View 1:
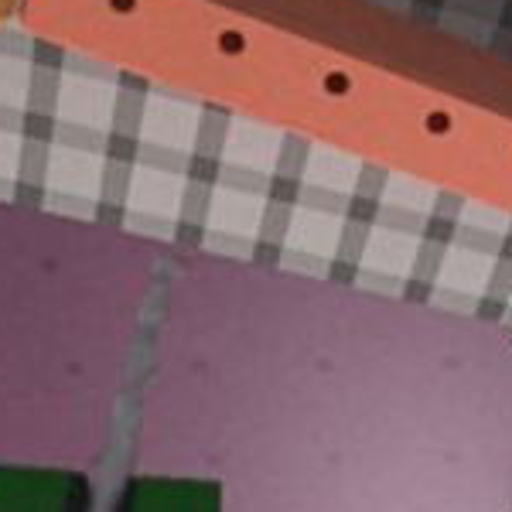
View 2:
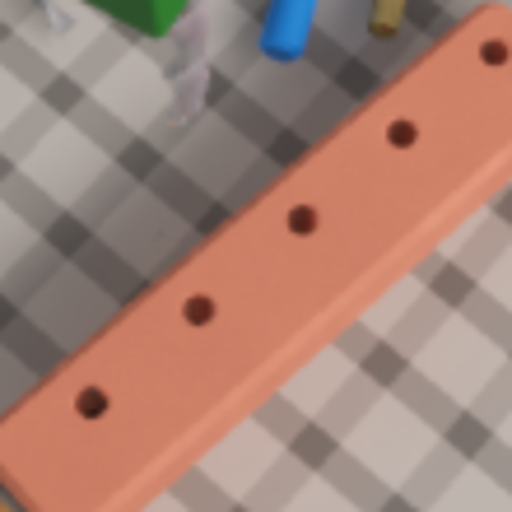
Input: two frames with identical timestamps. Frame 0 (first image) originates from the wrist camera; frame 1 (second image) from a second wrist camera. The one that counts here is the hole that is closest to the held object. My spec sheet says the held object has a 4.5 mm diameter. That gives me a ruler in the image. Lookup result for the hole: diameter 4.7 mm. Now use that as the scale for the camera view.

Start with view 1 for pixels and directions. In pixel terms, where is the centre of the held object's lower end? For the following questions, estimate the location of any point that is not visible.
[169, 264]

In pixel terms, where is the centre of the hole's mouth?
[231, 42]

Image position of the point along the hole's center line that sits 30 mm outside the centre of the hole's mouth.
[210, 121]

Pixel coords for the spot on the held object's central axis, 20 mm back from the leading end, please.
[146, 350]

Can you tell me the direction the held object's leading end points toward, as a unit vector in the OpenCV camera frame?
[0.00, -0.63, 0.78]

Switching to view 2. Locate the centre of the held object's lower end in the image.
[184, 110]

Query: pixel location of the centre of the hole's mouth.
[197, 309]

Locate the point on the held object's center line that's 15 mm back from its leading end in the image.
[184, 47]

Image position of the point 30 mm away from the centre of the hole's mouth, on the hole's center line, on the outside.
[198, 249]

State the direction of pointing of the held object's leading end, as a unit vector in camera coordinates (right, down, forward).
[-0.03, 0.28, 0.96]

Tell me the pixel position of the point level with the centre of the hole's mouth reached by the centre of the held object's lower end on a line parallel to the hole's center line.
[188, 303]

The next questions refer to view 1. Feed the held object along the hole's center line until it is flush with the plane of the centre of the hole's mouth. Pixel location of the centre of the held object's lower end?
[231, 34]

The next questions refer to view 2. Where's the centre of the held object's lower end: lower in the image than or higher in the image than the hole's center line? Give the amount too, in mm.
0.9 mm higher
